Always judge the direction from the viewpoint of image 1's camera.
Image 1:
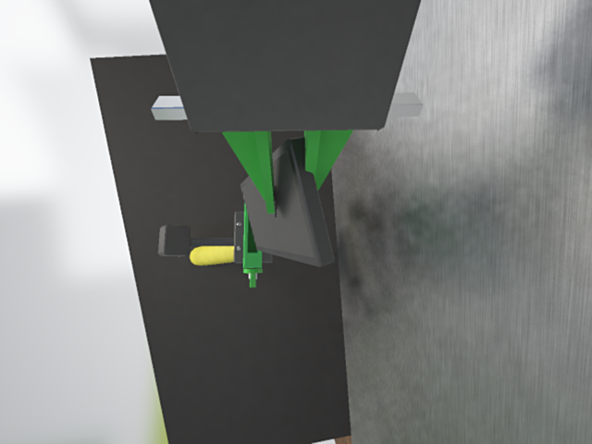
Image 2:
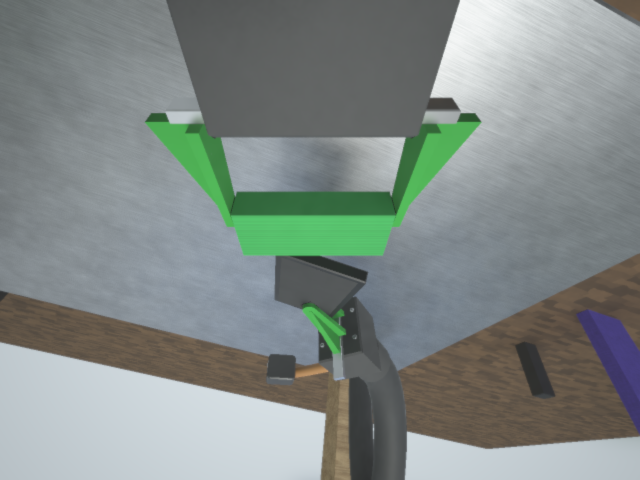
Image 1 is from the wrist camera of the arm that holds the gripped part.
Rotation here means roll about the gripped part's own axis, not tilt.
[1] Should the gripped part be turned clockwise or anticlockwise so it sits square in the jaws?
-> Clockwise

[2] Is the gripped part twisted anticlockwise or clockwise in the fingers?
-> Anticlockwise
